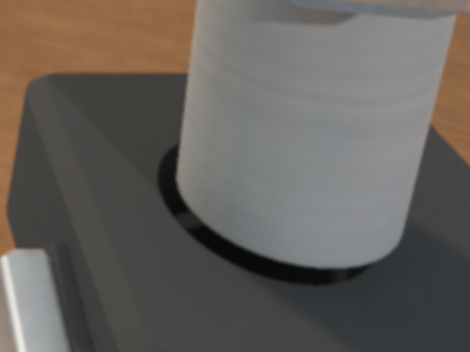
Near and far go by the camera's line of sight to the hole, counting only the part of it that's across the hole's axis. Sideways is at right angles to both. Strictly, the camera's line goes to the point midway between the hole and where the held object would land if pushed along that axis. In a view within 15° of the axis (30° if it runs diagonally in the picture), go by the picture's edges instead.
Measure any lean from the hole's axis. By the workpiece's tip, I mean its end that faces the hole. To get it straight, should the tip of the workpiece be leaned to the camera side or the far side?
Lean it 3° to the far side.
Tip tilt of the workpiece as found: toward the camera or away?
As found, the tip is tilted 3° toward the camera.
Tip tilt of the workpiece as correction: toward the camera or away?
As correction, the tip should be tilted 3° away from the camera.
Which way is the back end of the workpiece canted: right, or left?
It's canted left.
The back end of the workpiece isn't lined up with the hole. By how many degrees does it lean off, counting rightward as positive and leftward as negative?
-7°
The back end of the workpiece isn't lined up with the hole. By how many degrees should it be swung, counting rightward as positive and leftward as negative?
+7°
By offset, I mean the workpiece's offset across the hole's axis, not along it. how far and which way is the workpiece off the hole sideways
1.7 mm right
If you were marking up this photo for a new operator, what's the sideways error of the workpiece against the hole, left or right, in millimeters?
Right, 1.7 mm
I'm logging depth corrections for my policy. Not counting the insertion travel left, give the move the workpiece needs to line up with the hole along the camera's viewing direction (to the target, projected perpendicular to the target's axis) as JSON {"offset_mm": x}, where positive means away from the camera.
{"offset_mm": 0.7}
